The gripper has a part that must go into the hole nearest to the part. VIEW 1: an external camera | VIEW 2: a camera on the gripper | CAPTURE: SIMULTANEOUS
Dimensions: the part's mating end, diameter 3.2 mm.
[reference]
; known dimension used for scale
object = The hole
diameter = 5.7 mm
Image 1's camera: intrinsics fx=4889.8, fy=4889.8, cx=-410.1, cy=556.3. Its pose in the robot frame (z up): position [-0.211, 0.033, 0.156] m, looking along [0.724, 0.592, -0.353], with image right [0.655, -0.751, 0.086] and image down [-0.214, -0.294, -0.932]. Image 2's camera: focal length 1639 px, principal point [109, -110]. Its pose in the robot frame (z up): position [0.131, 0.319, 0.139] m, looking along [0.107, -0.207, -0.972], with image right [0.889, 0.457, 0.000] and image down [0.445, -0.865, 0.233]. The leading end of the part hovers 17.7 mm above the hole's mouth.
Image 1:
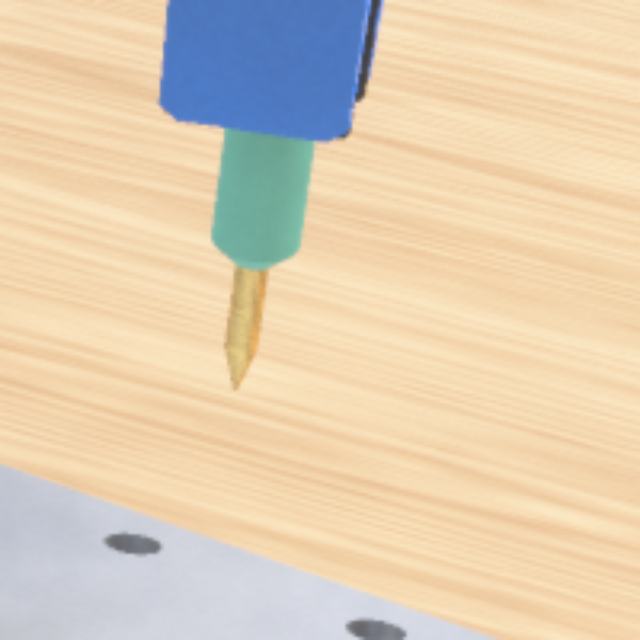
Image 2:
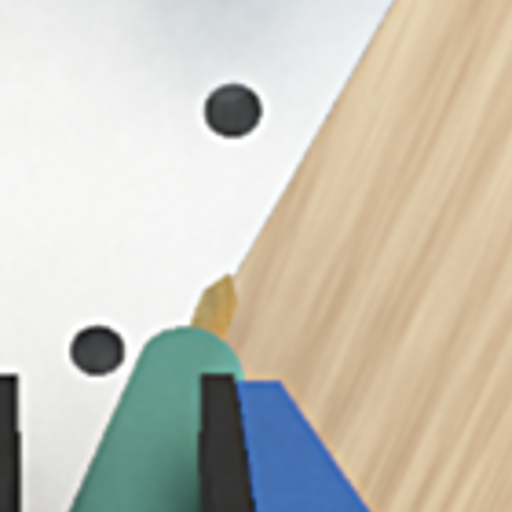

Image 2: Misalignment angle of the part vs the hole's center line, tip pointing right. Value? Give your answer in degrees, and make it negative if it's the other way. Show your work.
Tip at [228, 274]
30 mm back along its center line: [150, 480]
If it were straight, that would be at [260, 482]
The difference has a component of 108.3 px left
At about 14.94 px/mm, that's 108.3 / 14.94 = 7.2 mm
Its rear end leans asin(7.2 / 30) = 14° that way, so its tip points right
Answer: 14
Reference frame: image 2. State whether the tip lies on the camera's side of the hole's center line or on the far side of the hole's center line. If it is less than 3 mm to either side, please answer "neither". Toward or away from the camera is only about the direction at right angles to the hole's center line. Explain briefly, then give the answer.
Image 2: tip at [228, 274], hole at [233, 111]
Image 1: tip at [235, 389], hole at [133, 543]
Let g be the gap along the axis, d the offset away from image 2's camera, and s the offset to the right in image 2
s ≈ -2.9 mm
In image 2 it looks 13.3 mm out along the axis: 0.37 g + 0.93 d + 0.02 s = 13.3
In image 1 it looks 15.9 mm out along the axis: 0.94 g + 0.03 d + 0.34 s = 15.9
Solving: g = 17.7 mm, d = 7.3 mm
Answer: far side
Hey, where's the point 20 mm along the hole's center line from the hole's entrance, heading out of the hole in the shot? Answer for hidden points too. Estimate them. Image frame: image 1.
[159, 348]
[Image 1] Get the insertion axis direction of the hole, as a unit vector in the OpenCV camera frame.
[-0.09, 0.93, 0.35]
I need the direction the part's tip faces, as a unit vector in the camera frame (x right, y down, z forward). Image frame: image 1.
[-0.04, 0.82, 0.57]
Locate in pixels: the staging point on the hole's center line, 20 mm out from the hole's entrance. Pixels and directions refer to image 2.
[250, 200]
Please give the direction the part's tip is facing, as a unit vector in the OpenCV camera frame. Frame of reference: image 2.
[0.24, -0.24, 0.94]
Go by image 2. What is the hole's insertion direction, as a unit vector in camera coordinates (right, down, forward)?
[0.00, -0.23, 0.97]
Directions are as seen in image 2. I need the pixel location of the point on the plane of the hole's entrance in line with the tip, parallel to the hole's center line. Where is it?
[215, 188]
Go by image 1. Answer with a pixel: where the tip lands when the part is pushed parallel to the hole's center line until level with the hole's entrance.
[210, 562]
